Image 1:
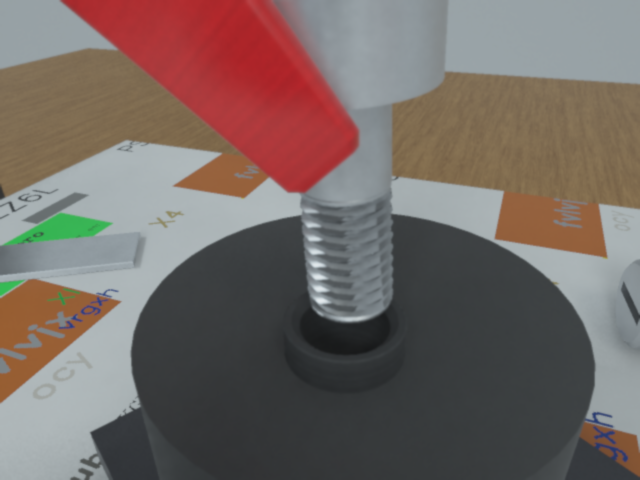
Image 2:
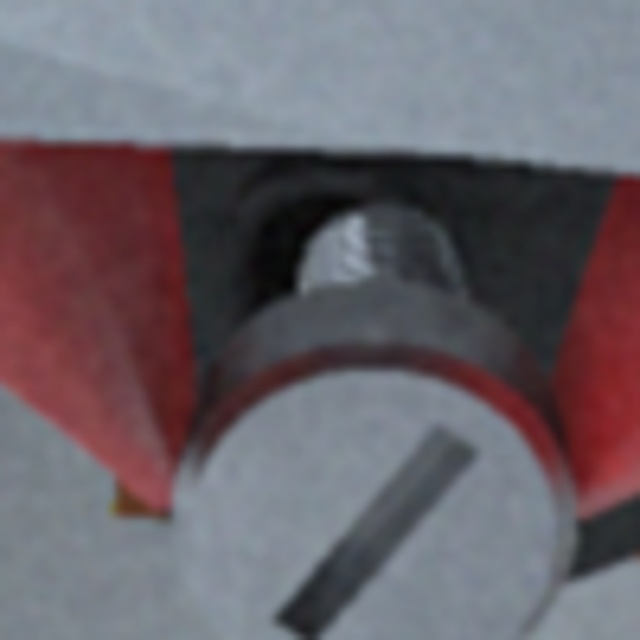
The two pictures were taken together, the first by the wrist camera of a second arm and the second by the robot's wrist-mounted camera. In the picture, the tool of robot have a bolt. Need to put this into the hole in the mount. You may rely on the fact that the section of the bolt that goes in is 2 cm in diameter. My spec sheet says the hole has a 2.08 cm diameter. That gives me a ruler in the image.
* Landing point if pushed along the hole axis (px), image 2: (383, 273)
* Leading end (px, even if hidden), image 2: (383, 275)
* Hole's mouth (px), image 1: (344, 318)
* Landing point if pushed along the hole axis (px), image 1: (350, 300)
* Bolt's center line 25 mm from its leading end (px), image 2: (380, 352)
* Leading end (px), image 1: (350, 297)
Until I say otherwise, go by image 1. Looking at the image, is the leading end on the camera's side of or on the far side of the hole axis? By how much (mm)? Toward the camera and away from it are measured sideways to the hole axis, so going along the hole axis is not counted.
7 mm to the far side
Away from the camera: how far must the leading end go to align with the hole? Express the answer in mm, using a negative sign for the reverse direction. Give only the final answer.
-7
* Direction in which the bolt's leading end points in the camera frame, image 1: [0.07, 0.85, 0.52]
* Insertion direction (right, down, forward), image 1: [0.01, 0.87, 0.50]
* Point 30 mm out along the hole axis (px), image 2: (328, 381)
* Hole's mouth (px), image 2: (328, 275)
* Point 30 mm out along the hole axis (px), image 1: (346, 198)
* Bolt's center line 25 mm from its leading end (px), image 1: (345, 204)
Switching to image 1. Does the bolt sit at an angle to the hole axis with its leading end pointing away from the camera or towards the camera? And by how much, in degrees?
2° away
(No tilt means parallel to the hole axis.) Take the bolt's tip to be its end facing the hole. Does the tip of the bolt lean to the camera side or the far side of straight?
It leans to the far side, by 2°.
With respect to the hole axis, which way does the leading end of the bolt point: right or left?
Right
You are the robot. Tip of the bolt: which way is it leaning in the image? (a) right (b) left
a
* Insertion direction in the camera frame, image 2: [-0.04, -0.49, 0.87]
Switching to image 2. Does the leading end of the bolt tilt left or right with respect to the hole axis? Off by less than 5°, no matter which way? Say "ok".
ok
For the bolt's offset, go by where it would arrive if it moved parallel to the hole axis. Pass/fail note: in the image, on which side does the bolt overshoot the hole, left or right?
Right
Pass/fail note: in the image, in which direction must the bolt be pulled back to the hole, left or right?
Left
